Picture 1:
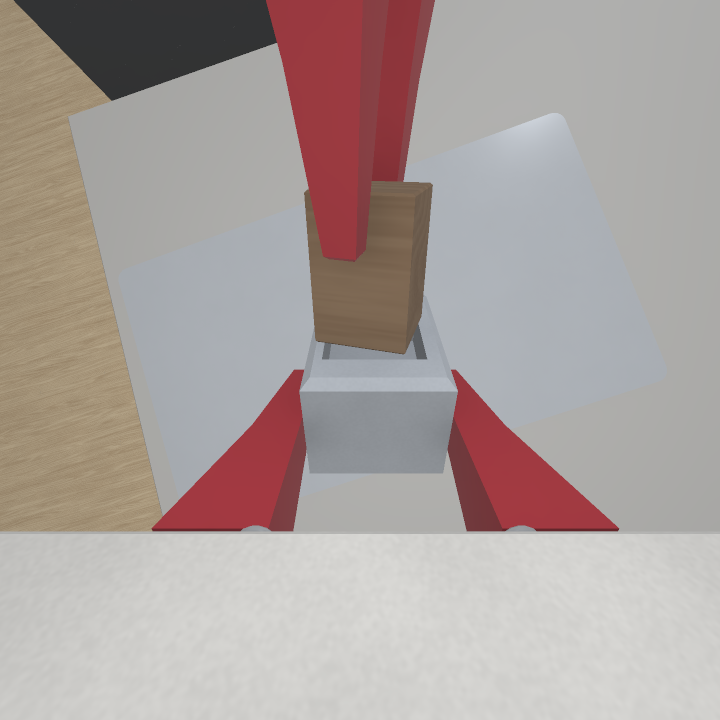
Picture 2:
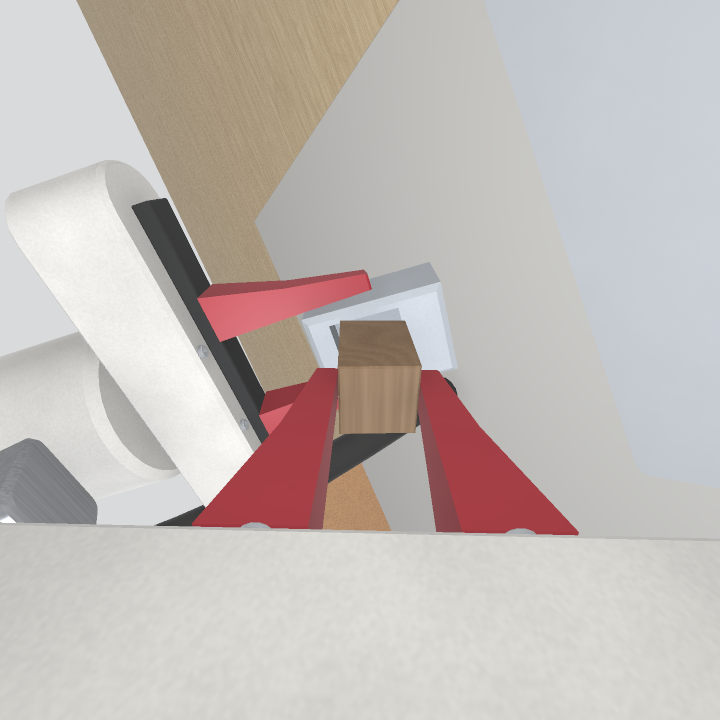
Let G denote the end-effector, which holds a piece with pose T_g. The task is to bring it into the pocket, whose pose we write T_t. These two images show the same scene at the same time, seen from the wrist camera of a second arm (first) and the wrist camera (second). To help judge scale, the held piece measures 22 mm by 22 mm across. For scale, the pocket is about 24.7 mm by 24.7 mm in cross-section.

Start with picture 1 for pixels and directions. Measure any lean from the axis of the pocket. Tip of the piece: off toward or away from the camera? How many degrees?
Toward, 3°
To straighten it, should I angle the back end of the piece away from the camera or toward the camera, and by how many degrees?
Toward the camera, 3 degrees
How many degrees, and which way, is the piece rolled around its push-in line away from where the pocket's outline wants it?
17° clockwise.
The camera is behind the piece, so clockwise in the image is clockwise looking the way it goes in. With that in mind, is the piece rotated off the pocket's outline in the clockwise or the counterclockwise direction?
It's rotated off in the clockwise direction.
